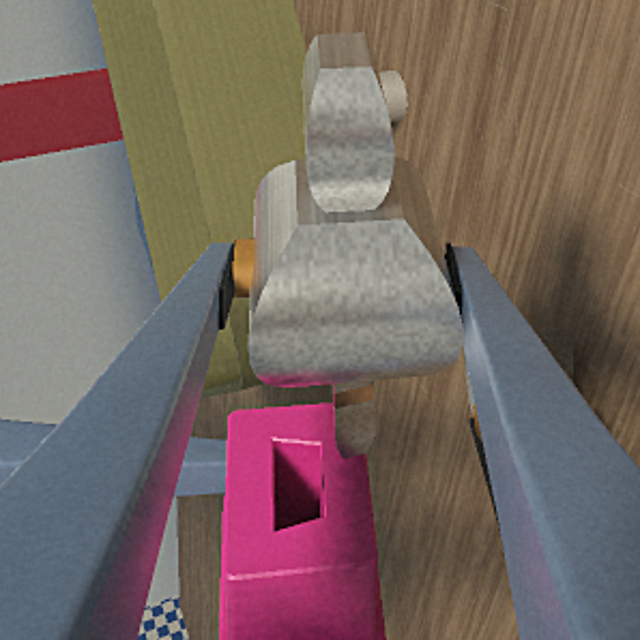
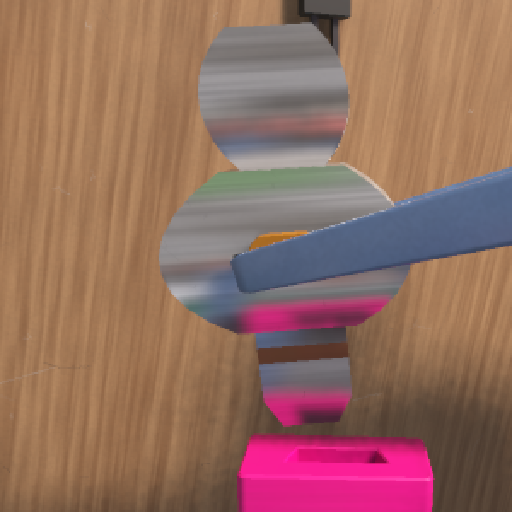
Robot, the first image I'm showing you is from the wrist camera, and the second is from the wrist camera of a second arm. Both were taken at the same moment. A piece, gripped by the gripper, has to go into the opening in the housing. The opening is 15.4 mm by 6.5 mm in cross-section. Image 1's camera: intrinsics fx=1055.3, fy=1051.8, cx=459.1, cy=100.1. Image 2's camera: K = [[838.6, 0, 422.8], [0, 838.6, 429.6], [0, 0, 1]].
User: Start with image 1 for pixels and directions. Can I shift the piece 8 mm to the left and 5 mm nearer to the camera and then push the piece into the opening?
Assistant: Not yet. Tilt the piece's back end 6° nearer to the camera, pivoting on its tip. Then make that move, and slide it straight in.

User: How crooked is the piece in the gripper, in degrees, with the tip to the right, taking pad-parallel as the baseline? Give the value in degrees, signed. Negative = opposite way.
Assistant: +3
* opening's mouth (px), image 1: [298, 480]
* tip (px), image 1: [353, 436]
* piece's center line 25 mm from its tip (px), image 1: [349, 283]
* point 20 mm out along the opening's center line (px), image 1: [295, 370]
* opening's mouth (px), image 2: [337, 454]
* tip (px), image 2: [311, 420]
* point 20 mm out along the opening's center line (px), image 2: [340, 326]
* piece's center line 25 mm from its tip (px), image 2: [295, 264]
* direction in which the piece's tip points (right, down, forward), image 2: [0.06, 0.94, 0.33]
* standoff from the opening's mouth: 3 mm
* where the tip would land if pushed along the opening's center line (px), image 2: [311, 438]
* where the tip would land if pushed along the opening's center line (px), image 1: [352, 451]
